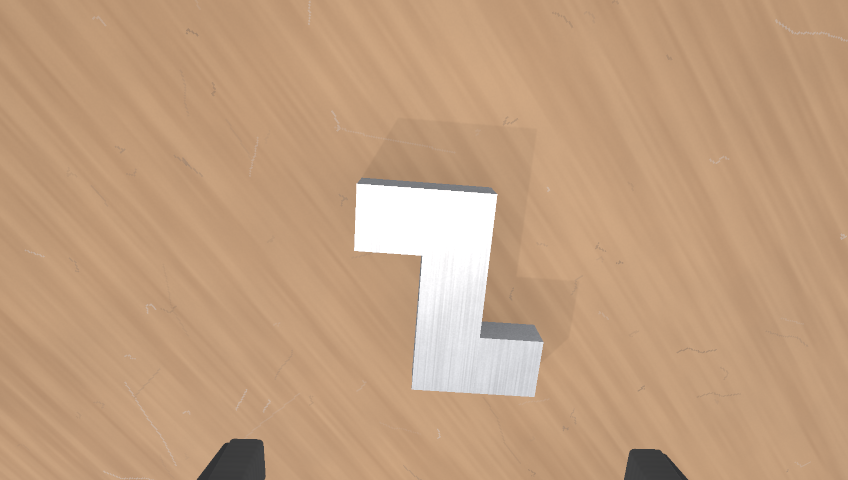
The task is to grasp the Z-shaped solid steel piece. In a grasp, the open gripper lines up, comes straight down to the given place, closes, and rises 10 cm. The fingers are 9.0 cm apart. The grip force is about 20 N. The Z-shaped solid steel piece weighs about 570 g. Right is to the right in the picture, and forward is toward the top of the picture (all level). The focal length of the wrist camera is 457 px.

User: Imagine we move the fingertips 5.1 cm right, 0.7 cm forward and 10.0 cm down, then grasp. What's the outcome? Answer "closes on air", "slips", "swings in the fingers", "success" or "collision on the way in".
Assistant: collision on the way in

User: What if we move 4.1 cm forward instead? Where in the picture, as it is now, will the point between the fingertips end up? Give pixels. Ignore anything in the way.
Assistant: (449, 313)

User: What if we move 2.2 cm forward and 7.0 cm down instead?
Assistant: (436, 280)

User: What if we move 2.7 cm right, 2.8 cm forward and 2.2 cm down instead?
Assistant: (539, 319)

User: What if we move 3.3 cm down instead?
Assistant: (440, 386)

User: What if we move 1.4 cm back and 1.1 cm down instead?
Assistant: (443, 474)

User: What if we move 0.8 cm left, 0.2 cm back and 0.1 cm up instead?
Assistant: (414, 473)

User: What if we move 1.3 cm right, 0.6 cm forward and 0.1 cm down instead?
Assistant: (500, 437)
